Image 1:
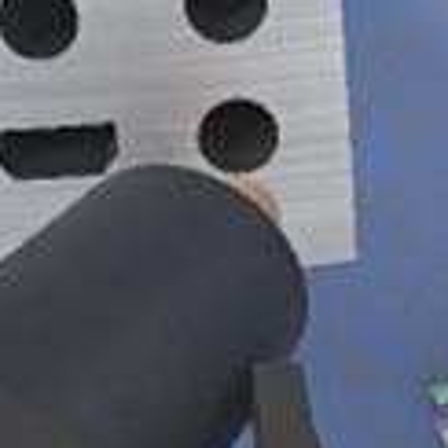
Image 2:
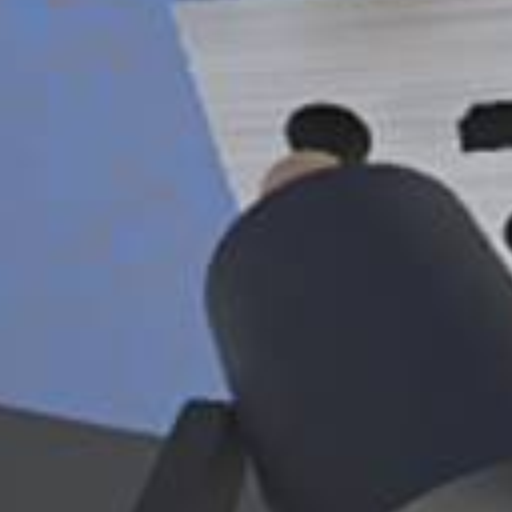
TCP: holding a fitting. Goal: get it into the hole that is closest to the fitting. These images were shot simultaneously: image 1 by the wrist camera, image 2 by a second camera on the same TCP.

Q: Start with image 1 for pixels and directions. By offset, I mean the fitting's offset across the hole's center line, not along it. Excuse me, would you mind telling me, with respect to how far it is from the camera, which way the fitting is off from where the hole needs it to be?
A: Too far from the camera
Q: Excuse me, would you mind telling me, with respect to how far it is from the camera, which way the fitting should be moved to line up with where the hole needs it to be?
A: Nearer the camera
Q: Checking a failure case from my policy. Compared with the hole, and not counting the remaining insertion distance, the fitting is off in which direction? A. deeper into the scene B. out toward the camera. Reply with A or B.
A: A
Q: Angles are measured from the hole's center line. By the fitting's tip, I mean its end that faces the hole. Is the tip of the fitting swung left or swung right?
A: It's swung right.
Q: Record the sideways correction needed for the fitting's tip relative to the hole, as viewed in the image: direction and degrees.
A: Left, 26°
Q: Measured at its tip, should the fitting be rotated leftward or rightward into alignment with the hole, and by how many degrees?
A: Leftward, 26°
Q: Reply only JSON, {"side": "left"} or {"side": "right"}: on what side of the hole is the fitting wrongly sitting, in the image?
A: {"side": "left"}
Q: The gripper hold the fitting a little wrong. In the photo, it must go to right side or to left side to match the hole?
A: Right side
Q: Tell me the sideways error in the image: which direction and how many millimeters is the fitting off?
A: Left, 1.0 mm
